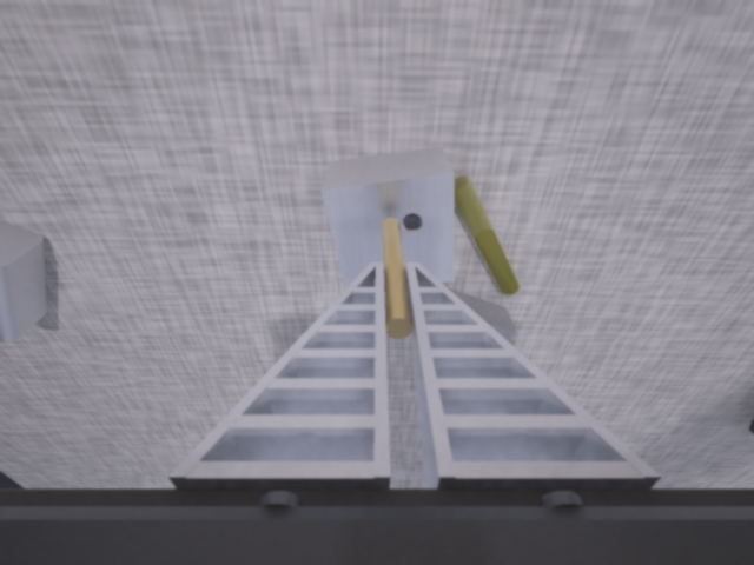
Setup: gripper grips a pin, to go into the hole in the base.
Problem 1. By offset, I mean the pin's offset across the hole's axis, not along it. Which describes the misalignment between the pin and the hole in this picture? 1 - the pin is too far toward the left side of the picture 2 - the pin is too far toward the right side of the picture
1
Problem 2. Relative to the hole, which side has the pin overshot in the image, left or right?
Left
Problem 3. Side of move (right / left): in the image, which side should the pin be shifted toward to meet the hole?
Right
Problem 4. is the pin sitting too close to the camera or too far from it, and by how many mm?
too close to the camera, 3.6 mm
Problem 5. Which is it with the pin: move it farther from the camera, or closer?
Move it farther from the camera, 3.6 mm.
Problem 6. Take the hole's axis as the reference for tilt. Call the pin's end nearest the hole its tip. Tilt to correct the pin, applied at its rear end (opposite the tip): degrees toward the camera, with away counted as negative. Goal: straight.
-3°
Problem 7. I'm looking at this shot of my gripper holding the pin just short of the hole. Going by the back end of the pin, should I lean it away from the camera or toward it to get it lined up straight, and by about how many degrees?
Away from the camera, 3°
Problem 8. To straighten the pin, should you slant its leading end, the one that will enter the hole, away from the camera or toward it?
toward
